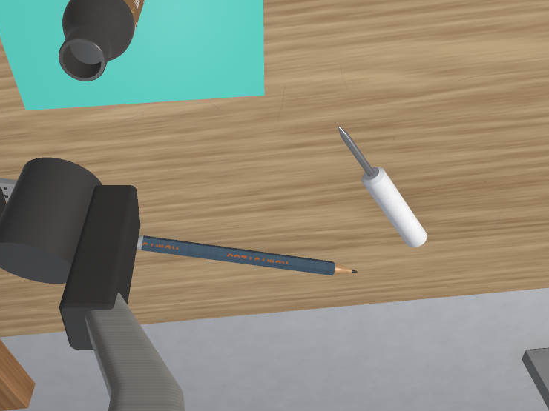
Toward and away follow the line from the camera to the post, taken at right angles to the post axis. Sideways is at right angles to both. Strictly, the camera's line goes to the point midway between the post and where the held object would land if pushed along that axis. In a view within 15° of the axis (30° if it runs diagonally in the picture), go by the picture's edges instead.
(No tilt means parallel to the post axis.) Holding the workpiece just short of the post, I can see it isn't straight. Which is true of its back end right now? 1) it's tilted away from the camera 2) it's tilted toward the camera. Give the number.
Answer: 1
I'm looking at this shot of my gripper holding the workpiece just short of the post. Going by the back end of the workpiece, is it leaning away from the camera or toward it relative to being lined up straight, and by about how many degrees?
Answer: Away from the camera, 19°
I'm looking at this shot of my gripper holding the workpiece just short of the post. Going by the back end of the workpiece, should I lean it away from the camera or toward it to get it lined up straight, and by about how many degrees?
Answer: Toward the camera, 19°
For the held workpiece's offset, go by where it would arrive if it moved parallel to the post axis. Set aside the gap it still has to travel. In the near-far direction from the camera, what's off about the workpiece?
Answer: It's too far from the camera.
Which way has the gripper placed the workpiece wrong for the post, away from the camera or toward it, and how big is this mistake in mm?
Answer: Away from the camera, 7.8 mm.
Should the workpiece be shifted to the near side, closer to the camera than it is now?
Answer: Yes
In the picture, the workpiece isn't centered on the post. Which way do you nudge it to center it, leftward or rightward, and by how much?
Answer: Leftward, 7.4 mm
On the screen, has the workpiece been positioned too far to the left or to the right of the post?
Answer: It has been positioned too far to the right.
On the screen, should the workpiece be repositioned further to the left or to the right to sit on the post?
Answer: It should be repositioned further to the left.
